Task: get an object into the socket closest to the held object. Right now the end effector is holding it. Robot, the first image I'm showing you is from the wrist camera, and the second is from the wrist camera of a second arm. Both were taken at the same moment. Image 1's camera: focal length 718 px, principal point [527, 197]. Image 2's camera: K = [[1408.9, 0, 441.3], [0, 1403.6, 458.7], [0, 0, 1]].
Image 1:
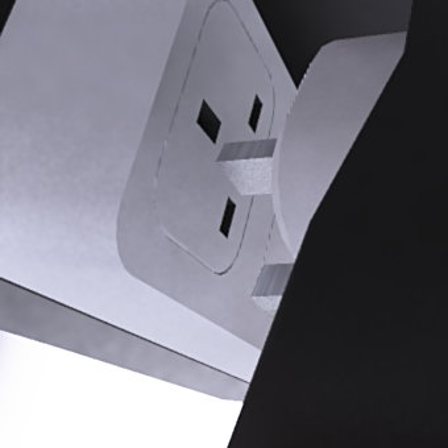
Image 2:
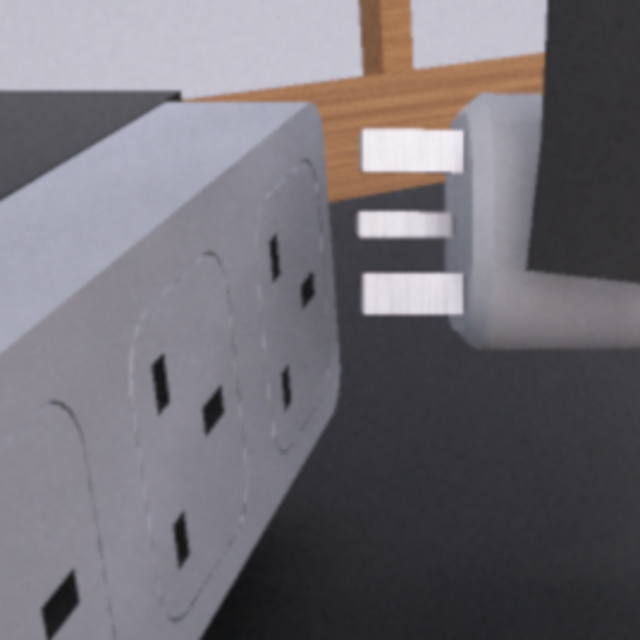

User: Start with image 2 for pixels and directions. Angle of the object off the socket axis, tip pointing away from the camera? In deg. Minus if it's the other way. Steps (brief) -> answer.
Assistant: If it were straight, the object would be seen about 77° from end-on
It's seen about 93° from end-on
Its tail end leans 93 - 77 = 16° further from the camera, so its tip points nearer to the camera
Final answer: -16
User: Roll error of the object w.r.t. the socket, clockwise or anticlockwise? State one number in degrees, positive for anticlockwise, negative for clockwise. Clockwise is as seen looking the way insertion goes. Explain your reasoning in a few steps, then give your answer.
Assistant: Across its tip, its midline runs from [356, 135] to [357, 310]
Matched to the socket, that would run from [357, 137] to [356, 305]
So it's rolled about 17° clockwise
Final answer: -17
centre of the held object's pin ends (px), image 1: [253, 199]
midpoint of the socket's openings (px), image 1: [224, 142]
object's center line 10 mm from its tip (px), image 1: [308, 196]
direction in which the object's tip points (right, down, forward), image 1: [-0.97, 0.06, 0.22]
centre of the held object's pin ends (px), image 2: [357, 223]
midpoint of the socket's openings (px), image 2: [296, 304]
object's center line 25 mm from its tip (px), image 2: [508, 224]
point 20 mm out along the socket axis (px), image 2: [415, 307]
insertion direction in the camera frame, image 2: [-0.99, -0.04, 0.17]
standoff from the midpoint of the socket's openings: 9.8 mm
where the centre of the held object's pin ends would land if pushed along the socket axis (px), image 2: [298, 223]
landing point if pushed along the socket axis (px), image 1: [195, 193]
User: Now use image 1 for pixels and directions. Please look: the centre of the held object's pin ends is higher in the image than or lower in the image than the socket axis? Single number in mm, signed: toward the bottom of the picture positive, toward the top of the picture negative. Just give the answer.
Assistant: 9.4
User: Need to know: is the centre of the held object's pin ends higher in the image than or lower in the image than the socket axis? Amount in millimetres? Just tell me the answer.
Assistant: lower, 9.4 mm
